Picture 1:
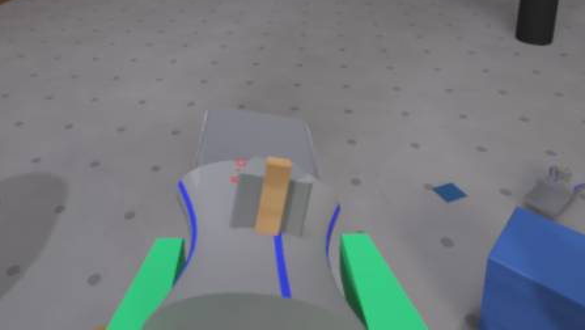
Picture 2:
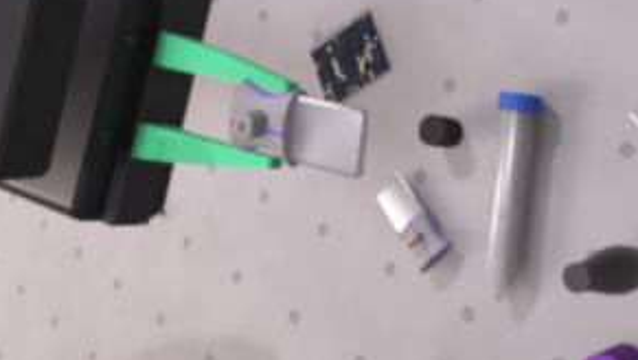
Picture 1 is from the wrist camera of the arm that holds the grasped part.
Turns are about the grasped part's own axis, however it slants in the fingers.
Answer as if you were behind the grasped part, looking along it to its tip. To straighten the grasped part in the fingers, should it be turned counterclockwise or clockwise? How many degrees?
11° counterclockwise
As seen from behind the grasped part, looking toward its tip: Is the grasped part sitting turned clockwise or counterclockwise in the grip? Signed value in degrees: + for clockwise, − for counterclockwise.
11
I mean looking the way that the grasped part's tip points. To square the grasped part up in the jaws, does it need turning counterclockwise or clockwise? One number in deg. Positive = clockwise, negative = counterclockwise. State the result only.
-11
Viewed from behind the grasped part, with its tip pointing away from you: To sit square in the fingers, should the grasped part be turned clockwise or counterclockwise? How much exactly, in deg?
11° counterclockwise
